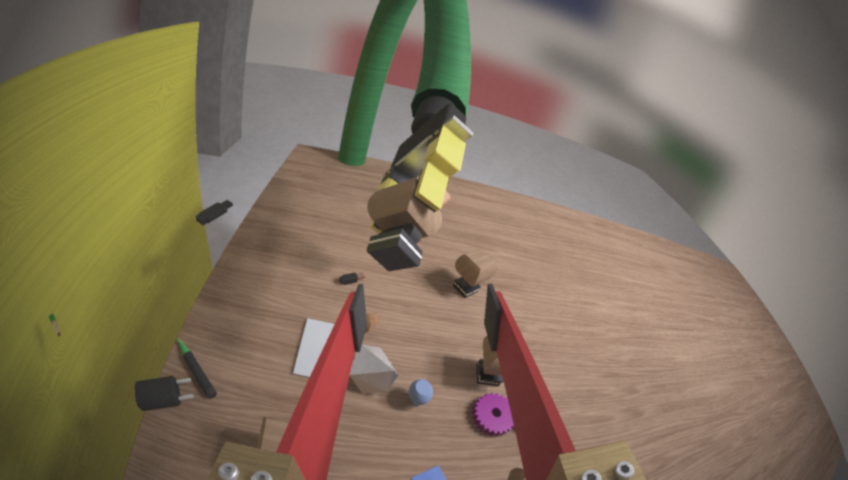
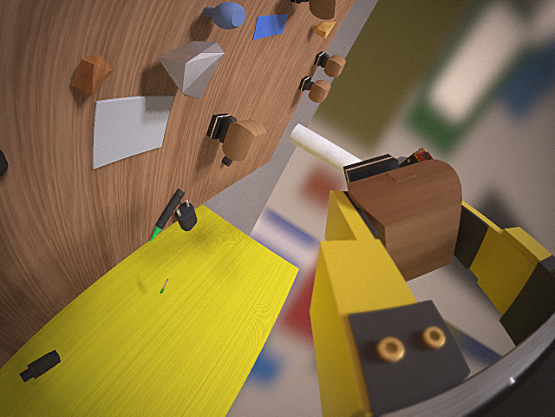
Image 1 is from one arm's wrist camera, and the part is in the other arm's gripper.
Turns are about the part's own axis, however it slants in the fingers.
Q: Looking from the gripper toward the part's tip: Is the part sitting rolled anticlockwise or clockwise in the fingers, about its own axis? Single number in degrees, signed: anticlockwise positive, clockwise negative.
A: 19

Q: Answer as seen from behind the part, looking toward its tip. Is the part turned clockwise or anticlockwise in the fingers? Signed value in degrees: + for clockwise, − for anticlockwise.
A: -19
